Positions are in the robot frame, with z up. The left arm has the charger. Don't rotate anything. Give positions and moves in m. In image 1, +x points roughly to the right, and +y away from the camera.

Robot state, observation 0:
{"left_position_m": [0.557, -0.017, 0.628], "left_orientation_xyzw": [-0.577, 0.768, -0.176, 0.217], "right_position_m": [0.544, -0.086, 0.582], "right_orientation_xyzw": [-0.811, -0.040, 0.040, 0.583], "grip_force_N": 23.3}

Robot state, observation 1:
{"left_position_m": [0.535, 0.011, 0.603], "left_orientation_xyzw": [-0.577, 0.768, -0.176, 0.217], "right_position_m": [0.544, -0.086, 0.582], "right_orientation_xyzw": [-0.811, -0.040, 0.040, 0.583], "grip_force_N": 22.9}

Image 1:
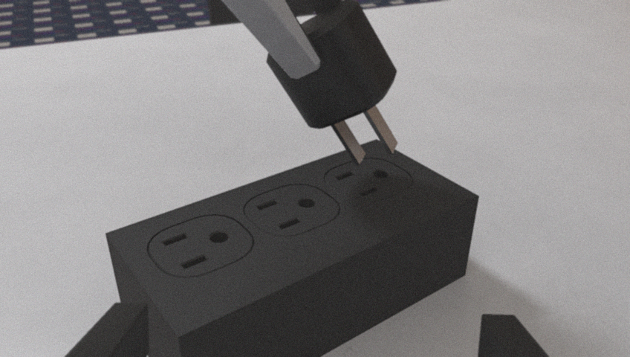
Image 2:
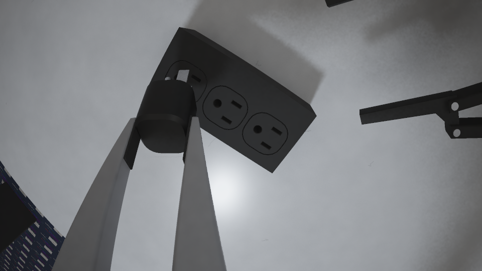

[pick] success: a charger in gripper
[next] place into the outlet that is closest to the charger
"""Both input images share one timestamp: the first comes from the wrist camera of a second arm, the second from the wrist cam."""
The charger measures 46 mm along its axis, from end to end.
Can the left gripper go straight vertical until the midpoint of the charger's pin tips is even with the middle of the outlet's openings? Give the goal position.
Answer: [0.535, 0.011, 0.590]
